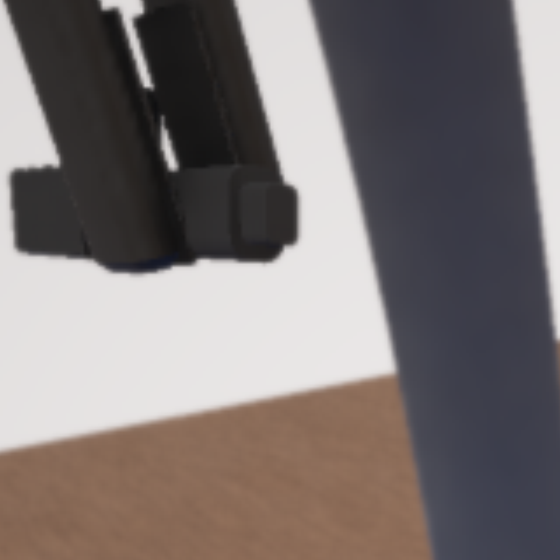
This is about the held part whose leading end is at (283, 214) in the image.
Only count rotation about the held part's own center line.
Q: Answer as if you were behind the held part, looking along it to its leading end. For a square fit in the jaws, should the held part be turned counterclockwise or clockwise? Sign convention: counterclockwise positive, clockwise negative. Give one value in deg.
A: -17
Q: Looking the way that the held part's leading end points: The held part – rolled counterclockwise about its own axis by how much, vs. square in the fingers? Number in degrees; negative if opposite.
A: 17
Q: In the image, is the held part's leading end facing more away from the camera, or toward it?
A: Toward
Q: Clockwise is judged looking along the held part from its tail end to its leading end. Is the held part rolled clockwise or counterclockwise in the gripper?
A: Counterclockwise
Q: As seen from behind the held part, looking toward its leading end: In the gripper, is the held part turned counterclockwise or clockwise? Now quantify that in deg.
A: Counterclockwise, 17°
